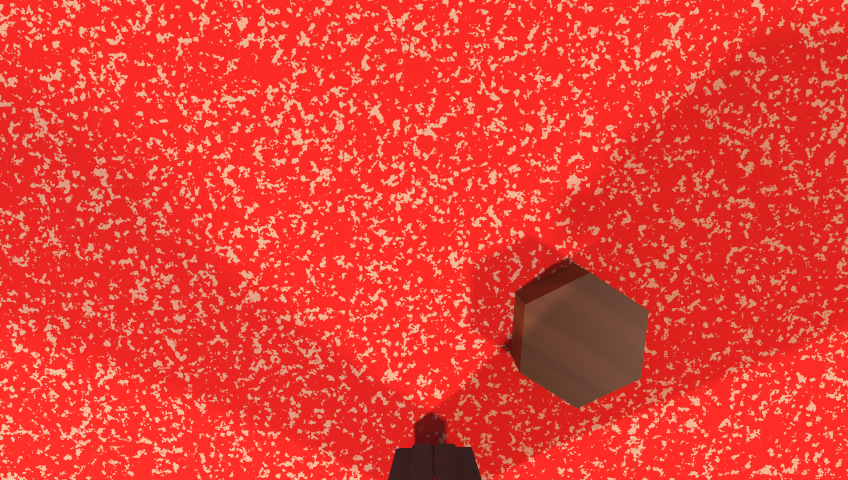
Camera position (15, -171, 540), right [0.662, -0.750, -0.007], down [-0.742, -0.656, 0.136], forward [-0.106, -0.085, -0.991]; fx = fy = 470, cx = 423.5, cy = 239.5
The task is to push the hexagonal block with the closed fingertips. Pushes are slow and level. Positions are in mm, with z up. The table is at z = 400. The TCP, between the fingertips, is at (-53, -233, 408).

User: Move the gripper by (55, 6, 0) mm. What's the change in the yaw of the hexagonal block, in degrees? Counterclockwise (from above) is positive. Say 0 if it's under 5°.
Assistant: -24

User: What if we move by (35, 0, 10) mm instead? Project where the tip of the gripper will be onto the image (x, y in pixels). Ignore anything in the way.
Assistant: (518, 413)

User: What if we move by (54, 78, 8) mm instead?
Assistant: (348, 172)
